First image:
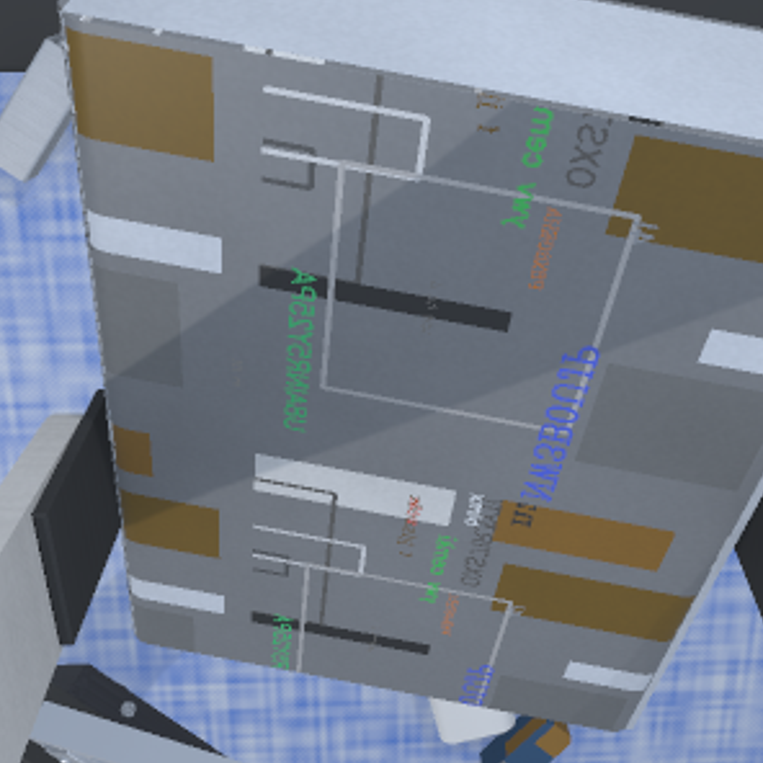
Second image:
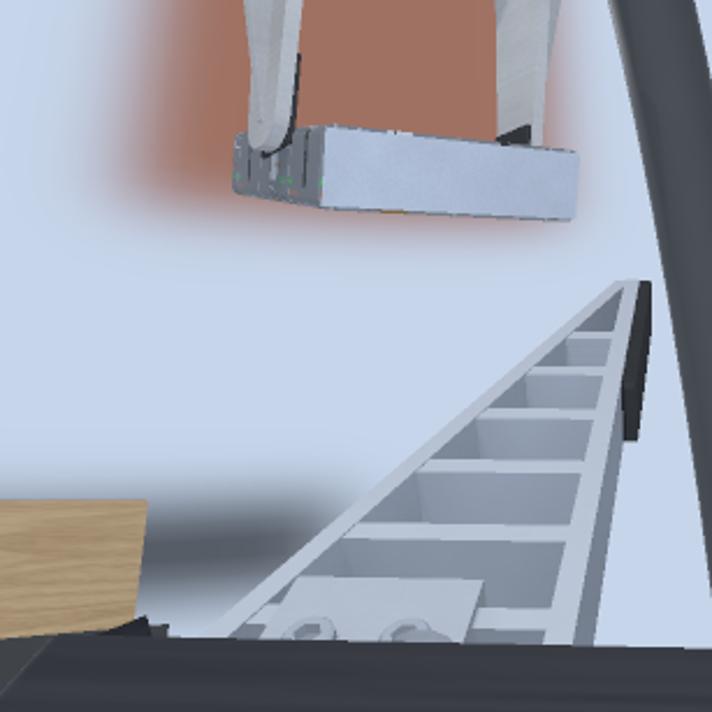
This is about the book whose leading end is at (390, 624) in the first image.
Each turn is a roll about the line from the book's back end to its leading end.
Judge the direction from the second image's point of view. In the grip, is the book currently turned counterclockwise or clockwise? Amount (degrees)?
counterclockwise, 8°
